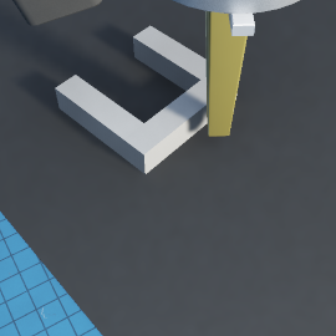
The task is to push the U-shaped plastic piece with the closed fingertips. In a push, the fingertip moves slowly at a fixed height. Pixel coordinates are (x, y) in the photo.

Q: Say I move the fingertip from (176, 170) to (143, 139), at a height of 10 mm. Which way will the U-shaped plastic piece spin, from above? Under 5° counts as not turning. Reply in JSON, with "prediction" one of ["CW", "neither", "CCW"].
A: {"prediction": "CW"}
